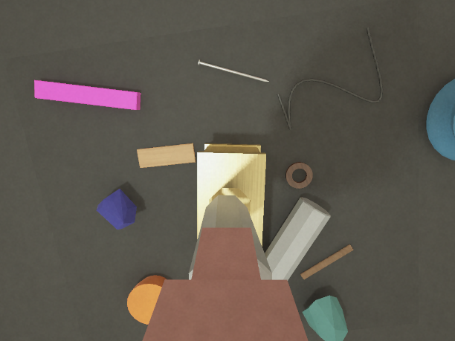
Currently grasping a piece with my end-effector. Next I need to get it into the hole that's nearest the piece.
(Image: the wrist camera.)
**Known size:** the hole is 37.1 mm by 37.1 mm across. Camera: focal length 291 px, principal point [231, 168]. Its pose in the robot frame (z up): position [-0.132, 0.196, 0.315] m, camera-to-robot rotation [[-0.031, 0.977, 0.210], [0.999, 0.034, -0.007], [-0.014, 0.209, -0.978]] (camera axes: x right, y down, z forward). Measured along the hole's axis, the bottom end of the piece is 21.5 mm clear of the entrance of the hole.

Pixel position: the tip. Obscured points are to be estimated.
[226, 215]
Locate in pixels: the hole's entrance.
[229, 207]
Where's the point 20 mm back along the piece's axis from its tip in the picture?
[226, 221]
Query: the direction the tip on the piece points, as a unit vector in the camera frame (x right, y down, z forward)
[-0.03, -0.09, 1.00]
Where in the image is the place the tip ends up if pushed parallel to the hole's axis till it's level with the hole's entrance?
[227, 206]
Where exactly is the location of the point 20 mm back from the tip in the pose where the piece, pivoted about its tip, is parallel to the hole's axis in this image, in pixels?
[225, 224]
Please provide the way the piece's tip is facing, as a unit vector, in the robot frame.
[0.12, -0.04, -0.99]
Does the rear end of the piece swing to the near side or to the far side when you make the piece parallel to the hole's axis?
Far side
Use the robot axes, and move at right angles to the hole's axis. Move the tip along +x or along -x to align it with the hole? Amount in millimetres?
+x, 1.1 mm
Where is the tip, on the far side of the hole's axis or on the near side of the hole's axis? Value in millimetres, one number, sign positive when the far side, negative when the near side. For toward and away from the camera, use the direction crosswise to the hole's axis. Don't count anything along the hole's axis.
-1.0
